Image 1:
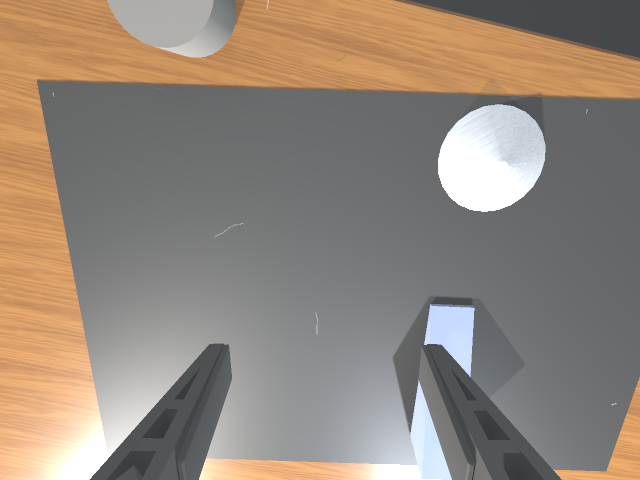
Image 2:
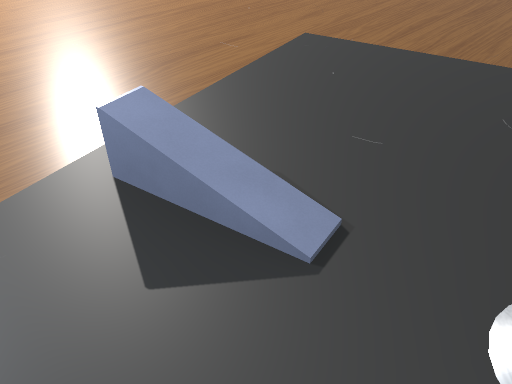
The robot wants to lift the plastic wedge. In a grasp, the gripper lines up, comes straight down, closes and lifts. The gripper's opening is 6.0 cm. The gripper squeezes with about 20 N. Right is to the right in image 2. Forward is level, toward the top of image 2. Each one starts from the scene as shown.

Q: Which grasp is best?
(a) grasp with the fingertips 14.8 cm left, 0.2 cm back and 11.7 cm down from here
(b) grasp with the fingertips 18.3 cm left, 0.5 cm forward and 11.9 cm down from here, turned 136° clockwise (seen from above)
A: (a)

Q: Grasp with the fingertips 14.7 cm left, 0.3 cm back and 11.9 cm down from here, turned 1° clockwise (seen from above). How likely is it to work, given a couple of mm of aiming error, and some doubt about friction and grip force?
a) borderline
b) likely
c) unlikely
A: b

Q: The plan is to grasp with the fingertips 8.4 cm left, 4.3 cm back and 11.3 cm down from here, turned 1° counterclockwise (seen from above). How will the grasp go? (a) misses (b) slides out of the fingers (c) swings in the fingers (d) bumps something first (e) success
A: a

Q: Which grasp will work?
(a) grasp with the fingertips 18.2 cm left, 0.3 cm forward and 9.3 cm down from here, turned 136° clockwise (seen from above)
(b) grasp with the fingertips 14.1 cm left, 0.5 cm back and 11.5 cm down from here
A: (b)

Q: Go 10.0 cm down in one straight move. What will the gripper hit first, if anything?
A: Nothing

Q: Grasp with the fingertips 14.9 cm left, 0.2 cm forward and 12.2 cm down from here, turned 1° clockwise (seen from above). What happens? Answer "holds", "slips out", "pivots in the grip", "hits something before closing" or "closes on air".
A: holds

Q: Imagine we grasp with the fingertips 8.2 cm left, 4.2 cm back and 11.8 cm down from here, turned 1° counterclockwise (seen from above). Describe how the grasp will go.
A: The fingers miss it, and close on air.
